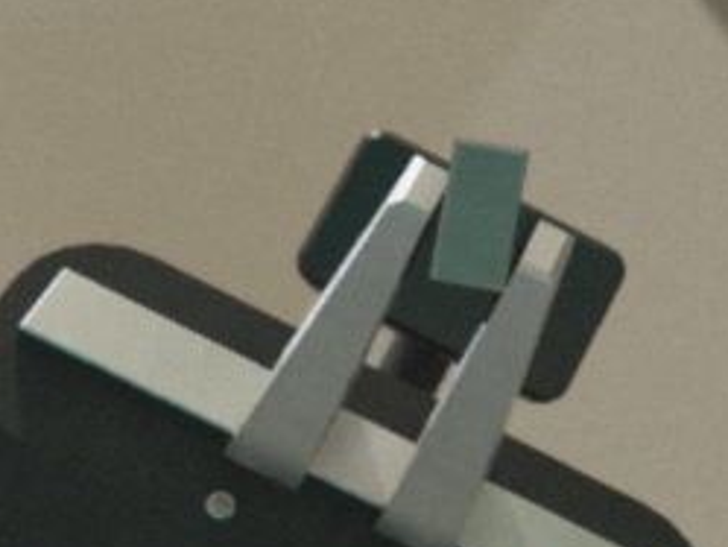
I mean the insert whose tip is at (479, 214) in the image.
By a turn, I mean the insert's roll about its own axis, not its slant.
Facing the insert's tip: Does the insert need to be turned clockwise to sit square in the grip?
yes
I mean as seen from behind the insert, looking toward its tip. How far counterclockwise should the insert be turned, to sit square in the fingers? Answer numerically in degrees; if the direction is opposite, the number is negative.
17
